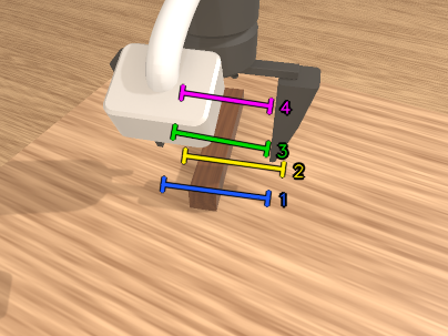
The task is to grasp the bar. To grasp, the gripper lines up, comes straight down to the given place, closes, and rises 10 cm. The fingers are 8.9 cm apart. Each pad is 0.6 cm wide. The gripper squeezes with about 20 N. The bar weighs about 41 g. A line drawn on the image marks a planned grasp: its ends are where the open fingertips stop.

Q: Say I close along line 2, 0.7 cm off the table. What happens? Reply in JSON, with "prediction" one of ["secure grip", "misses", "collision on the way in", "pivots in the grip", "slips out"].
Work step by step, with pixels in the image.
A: Open fingertips: (184, 155) and (283, 169)
Way in: clear.
The fingers overlap it by 1.4 cm from their tips.
Width at the pads: 2.3 cm
Once gripped, the pads press on it about 10° from head-on.
Weight: about 41 g
Center of mass: (219, 142), 2.0 cm horizontally from the middle of where it's gripped
The pads can hold that.
Answer: {"prediction": "secure grip"}
